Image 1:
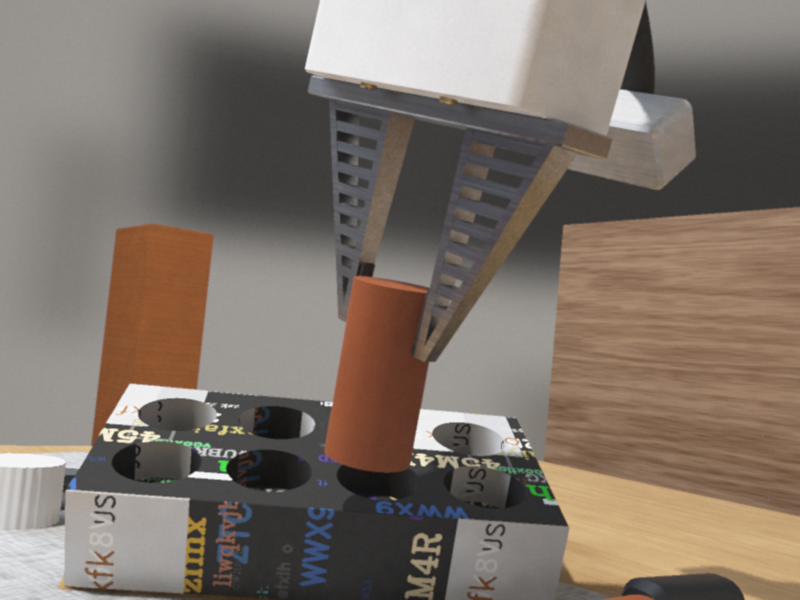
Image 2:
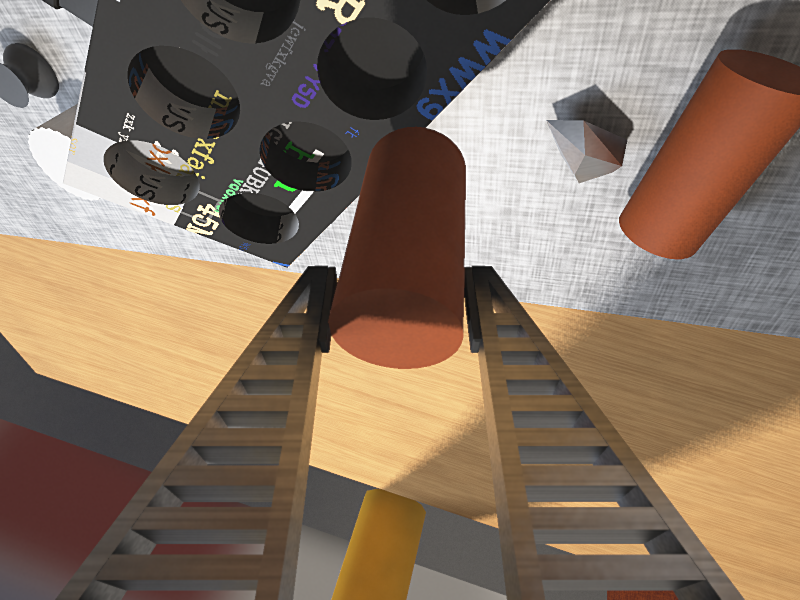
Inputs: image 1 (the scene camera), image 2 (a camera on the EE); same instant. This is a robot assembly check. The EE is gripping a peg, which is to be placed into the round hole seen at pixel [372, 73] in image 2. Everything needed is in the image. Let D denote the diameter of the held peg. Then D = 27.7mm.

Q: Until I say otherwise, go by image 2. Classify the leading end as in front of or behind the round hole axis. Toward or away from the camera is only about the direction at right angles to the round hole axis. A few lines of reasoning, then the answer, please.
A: Image 2: leading end at x=416, y=172, round hole at x=372, y=73
Image 1: leading end at x=367, y=456, round hole at x=378, y=478
Let g be the gap along the axis, d the offset away from image 2's camera, and s the offset to the right in image 2
s ≈ 12.3 mm
In image 2 it looks 23.8 mm out along the axis: 0.55 g + 0.83 d - 0.07 s = 23.8
In image 1 it looks 6.1 mm out along the axis: 0.88 g - 0.33 d - 0.35 s = 6.1
Solving: g = 18.4 mm, d = 17.5 mm
Answer: behind
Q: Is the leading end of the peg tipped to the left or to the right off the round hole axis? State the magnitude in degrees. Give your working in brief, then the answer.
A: Leading end at x=416, y=172
50 mm back along its center line: x=398, y=311
If it were straight, that would be at x=420, y=331
The difference has a component of 23.6 px to the left
At about 4.56 px/mm, that's 23.6 / 4.56 = 5.2 mm
Its back end leans asin(5.2 / 50) = 6° that way, so its leading end points to the right
Answer: right, 6 degrees
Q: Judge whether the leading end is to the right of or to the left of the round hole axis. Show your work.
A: Leading end at x=416, y=172, round hole at x=372, y=73
Gap along the axis ≈ 18.3 mm
Pushed straight in, it lands at x=415, y=128
Its miss has a component of 43.4 px to the right
Scale that way ≈ 3.51 px/mm
Offset = 43.4 / 3.51 = 12.4 mm
Answer: right
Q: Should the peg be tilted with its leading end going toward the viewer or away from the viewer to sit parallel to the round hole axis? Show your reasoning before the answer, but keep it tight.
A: If it were straight, the peg would be seen about 44° from end-on
It's seen about 35° from end-on
Its back end leans 44 - 35 = 9° toward the viewer, so its leading end points away from the viewer
Answer: toward
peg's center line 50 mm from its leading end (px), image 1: x=394, y=302
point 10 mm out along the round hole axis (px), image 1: x=382, y=452
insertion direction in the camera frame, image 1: [-0.13, 0.95, 0.28]
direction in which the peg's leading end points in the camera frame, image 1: [-0.17, 0.98, 0.10]
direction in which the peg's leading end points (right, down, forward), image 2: [0.10, -0.77, 0.63]
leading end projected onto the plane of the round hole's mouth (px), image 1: x=361, y=507
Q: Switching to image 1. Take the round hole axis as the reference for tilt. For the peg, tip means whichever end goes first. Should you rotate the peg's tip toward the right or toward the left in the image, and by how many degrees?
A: Toward the right, 3°
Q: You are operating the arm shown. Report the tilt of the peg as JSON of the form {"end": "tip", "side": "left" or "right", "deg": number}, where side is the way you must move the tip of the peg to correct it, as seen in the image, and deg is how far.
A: {"end": "tip", "side": "right", "deg": 3}
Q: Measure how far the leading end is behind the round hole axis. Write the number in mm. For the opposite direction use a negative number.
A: -20.9
